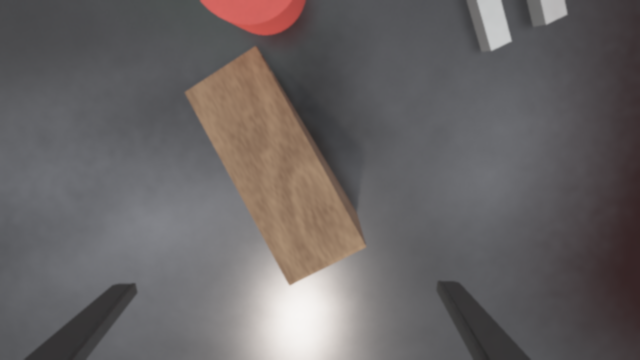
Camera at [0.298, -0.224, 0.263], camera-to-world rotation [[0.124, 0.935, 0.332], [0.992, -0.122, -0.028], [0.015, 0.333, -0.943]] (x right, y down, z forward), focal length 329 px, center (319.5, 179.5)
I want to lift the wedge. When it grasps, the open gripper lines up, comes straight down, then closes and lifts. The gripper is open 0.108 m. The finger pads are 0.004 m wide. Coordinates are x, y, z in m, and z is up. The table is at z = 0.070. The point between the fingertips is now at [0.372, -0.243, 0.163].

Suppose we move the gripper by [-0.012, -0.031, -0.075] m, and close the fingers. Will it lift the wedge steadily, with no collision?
No

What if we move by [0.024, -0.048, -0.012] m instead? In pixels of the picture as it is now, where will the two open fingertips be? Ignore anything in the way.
[58, 329] and [315, 327]

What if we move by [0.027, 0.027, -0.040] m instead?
[247, 273] and [462, 272]

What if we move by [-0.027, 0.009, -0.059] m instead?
[198, 165] and [414, 165]

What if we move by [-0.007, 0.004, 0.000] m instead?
[141, 269] and [447, 267]

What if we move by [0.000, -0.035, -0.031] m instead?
[94, 252] and [334, 251]

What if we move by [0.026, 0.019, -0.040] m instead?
[230, 275] and [445, 273]

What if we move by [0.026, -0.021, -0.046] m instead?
[158, 276] and [365, 275]

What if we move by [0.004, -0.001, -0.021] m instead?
[162, 264] and [417, 262]
